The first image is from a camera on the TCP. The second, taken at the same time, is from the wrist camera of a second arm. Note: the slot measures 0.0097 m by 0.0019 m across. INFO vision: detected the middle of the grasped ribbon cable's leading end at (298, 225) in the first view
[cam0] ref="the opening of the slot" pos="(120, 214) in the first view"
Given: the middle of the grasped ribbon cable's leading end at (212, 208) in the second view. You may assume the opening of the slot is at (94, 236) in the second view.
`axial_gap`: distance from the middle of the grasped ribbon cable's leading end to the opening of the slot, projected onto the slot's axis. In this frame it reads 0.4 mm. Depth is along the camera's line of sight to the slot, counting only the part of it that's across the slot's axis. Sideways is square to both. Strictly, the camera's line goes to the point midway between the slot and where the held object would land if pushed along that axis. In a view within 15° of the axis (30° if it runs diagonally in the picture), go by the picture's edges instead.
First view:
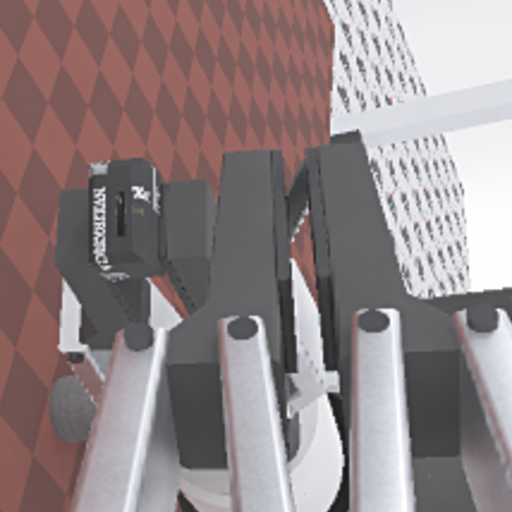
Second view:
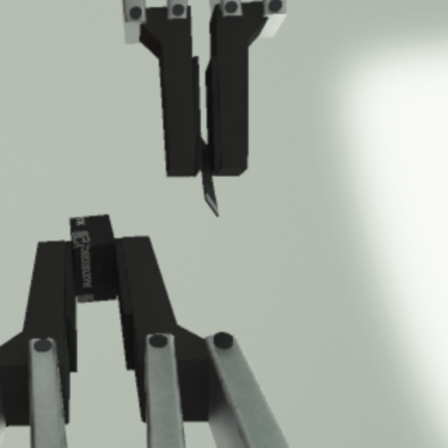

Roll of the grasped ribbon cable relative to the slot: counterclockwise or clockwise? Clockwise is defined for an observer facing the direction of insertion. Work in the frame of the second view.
Clockwise

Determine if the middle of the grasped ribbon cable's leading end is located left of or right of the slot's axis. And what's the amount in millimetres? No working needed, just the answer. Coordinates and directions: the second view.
Right, 40.1 mm

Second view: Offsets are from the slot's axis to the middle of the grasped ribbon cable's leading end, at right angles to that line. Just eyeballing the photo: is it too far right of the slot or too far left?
It's too far right.

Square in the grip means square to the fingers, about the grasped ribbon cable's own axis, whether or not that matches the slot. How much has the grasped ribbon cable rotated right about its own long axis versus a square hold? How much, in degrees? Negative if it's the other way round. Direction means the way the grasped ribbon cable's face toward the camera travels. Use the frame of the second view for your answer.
-31

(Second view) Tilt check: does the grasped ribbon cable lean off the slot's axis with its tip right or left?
Left
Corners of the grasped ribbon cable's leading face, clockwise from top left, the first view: (305, 207), (309, 208), (290, 244), (287, 243)
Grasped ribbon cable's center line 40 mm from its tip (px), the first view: (297, 179)
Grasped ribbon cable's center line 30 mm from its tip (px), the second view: (204, 156)
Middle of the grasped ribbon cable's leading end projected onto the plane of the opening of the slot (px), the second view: (212, 208)
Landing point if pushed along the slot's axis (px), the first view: (298, 226)

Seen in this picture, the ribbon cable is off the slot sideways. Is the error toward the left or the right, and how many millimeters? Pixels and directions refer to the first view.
Toward the right, 39.8 mm

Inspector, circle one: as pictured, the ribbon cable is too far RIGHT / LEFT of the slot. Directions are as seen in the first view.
Right
